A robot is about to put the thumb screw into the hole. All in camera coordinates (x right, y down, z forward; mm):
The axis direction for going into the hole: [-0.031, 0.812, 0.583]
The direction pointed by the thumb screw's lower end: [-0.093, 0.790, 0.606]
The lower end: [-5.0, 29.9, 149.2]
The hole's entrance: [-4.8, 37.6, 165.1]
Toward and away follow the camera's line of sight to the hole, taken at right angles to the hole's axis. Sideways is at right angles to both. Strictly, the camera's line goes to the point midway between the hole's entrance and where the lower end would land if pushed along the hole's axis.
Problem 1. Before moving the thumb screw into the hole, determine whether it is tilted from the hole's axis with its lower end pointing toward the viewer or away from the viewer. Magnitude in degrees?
away, 1.8°
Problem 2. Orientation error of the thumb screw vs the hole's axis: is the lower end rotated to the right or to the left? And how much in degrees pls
left, 3.6°
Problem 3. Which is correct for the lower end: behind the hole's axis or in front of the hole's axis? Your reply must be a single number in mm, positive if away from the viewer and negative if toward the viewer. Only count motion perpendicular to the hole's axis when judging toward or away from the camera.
-8
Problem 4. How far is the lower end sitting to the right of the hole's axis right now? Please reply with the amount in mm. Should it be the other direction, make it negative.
-1
